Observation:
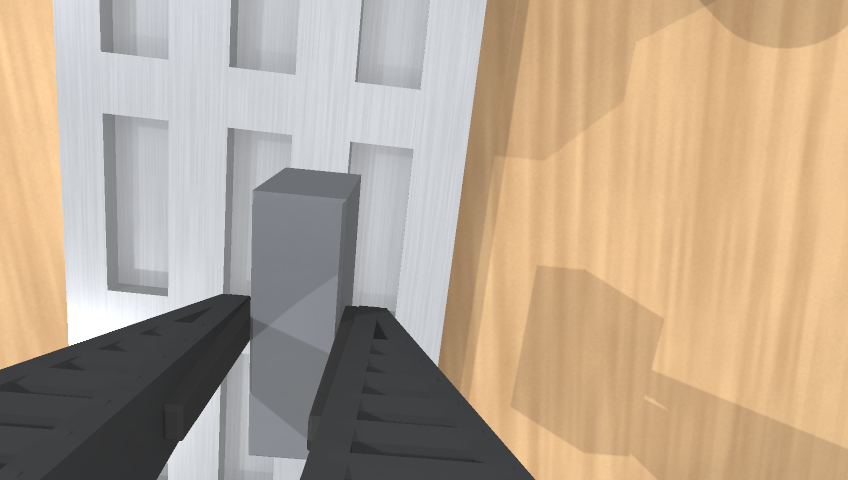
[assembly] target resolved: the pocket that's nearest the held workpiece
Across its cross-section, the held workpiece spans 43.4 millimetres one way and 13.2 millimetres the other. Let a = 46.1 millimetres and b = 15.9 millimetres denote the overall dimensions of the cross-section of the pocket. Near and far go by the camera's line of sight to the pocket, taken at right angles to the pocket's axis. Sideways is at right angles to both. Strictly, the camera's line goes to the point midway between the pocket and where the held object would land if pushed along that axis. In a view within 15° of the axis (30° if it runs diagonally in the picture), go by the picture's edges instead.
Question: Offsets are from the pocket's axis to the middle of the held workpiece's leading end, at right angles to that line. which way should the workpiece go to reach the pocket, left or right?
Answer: right
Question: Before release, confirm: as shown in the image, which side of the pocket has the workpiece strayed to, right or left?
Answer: Left
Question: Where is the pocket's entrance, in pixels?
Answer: (373, 234)
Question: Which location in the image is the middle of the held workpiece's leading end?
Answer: (318, 285)
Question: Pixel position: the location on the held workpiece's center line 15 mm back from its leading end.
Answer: (302, 318)
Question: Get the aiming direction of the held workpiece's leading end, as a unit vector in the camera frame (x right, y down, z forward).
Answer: [-0.01, -0.28, 0.96]
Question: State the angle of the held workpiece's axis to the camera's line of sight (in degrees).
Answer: 23 degrees
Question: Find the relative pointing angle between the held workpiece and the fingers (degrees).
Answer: 2 degrees
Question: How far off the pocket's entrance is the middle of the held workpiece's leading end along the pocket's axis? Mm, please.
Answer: Hard to tell when looking along the axis: probably 40 to 55 mm. A look from the side would help.
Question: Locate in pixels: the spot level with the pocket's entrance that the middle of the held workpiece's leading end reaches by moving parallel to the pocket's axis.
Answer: (345, 231)
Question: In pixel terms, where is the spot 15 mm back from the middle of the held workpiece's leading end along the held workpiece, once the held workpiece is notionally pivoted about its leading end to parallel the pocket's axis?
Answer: (302, 316)
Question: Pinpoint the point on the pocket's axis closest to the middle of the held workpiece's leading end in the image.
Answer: (357, 289)
